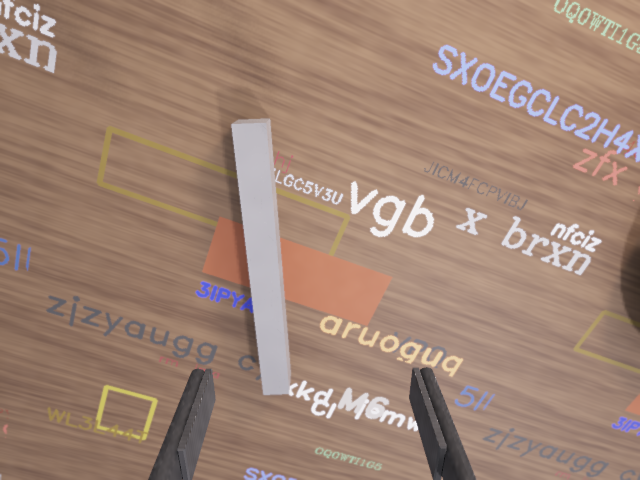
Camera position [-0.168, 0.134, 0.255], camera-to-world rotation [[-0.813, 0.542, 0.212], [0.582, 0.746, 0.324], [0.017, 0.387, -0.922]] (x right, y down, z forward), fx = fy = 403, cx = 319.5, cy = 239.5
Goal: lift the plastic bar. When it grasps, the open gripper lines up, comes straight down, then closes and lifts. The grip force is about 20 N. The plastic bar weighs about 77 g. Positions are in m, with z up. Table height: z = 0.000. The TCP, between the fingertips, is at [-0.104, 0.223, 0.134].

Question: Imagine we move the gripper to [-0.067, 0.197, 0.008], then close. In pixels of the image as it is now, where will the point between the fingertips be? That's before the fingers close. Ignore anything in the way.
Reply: [244, 248]

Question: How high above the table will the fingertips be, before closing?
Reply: 0.008 m

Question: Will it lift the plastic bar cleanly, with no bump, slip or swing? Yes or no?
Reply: Yes

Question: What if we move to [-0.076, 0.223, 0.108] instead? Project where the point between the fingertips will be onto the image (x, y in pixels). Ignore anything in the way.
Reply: [264, 369]

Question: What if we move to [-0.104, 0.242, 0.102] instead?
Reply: [335, 357]

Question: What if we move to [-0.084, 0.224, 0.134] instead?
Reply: [273, 406]

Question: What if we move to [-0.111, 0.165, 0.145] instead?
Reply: [220, 277]
